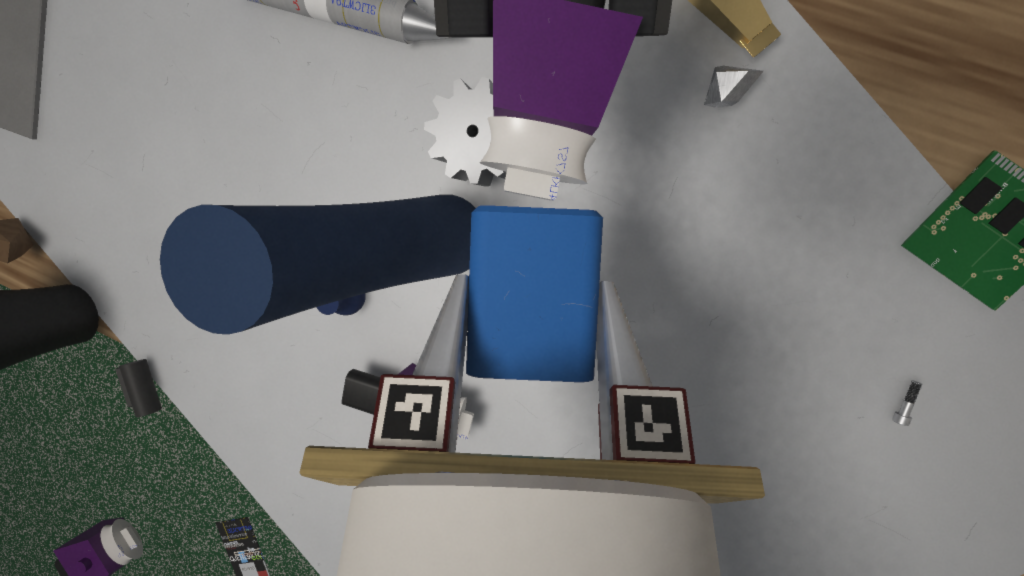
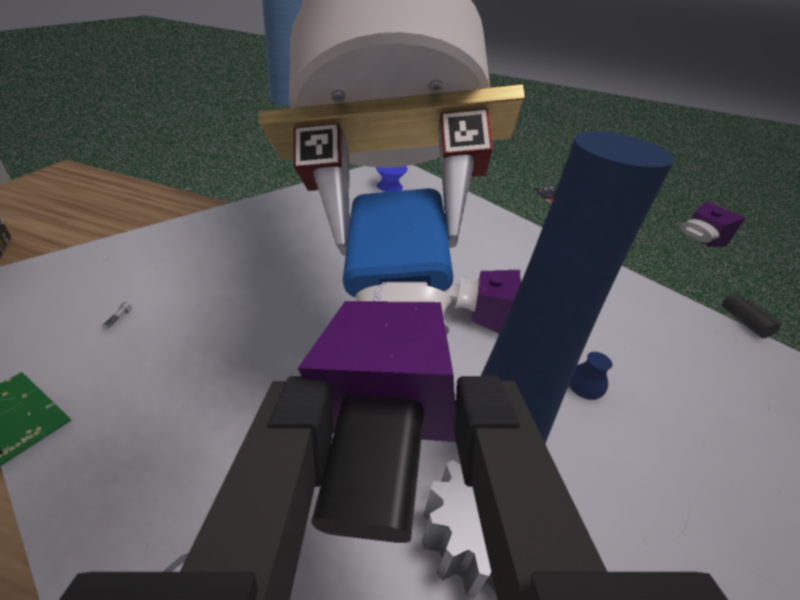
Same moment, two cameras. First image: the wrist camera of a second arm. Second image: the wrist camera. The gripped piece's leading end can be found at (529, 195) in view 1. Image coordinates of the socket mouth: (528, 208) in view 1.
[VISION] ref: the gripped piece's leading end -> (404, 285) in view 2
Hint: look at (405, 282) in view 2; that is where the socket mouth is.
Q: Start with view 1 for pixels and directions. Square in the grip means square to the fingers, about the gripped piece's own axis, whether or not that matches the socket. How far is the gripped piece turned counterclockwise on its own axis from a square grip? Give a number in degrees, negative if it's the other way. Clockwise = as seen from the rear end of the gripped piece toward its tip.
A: 7.6
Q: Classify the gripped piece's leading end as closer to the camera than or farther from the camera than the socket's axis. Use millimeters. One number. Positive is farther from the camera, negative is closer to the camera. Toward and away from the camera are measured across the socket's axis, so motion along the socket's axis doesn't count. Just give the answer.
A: -1.8
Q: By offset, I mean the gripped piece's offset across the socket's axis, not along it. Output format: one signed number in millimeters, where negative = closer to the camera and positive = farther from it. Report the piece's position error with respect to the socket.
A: -1.8
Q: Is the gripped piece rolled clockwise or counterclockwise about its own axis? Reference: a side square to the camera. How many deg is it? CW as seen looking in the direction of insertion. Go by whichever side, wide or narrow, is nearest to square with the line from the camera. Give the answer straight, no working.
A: counterclockwise, 2.2°
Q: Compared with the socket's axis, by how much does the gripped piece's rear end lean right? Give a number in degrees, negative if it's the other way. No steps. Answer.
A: 8.2
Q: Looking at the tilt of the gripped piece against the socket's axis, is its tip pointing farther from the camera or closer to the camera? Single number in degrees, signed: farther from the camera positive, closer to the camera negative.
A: -0.4
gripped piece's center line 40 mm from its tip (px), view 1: (558, 42)
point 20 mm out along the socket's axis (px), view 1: (531, 133)
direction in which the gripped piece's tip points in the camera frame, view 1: [-0.19, 0.98, 0.07]
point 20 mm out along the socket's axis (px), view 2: (406, 330)
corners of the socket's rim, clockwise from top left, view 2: (379, 279), (430, 275), (431, 286), (381, 289)
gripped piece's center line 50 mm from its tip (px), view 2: (377, 436)
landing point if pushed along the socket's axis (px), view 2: (404, 278)
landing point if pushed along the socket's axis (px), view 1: (528, 208)
